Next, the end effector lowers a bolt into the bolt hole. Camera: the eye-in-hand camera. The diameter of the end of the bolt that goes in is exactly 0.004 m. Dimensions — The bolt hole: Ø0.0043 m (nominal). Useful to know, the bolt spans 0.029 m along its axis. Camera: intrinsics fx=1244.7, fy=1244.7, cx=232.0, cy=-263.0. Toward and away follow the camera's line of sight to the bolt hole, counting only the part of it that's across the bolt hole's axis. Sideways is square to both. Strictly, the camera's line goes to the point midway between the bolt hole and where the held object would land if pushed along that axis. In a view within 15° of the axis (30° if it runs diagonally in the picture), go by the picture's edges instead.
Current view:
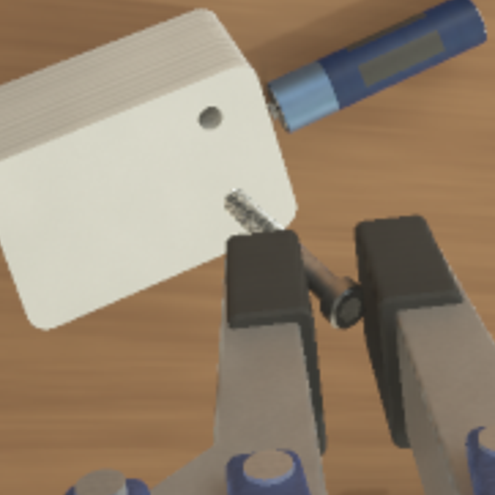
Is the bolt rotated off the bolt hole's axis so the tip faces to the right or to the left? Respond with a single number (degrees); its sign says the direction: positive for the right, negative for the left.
-13
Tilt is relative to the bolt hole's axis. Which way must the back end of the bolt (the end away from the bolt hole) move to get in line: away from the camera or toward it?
Toward it
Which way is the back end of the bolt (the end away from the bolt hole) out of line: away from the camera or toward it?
Away from the camera
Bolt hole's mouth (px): (210, 118)
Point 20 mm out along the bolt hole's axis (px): (242, 175)
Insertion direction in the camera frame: [-0.26, -0.15, 0.95]
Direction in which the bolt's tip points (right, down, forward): [-0.53, -0.19, 0.83]
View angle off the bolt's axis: 45 deg
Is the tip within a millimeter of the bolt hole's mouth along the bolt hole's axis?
No
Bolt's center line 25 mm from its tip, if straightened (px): (284, 295)
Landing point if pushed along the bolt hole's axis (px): (193, 122)
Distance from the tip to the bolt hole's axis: 3.1 mm
